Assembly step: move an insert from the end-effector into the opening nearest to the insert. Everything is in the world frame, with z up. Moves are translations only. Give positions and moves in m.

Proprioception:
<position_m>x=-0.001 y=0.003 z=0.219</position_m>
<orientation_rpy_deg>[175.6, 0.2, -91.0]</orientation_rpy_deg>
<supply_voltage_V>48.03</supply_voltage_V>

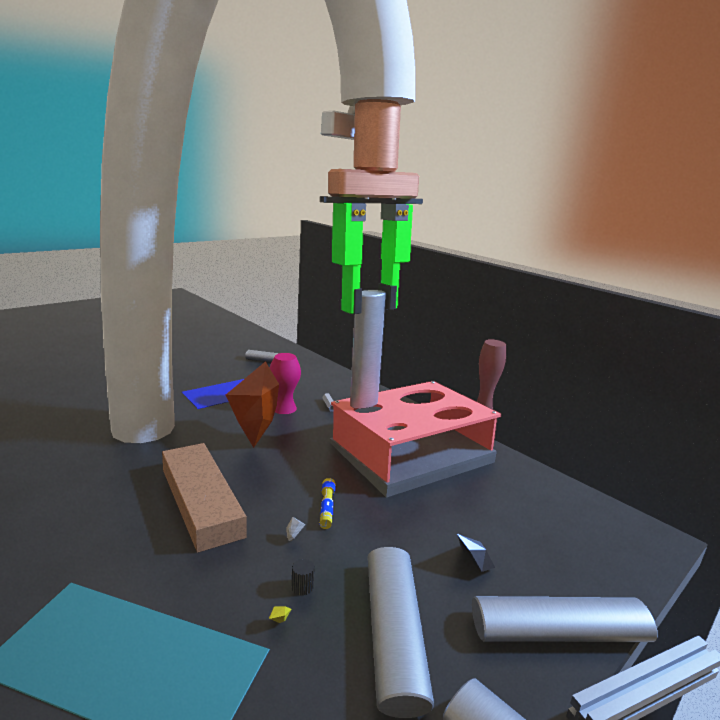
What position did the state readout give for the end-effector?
x=-0.001 y=0.003 z=0.219
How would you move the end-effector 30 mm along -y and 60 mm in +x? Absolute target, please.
x=0.059 y=-0.027 z=0.219
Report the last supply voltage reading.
48.03 V
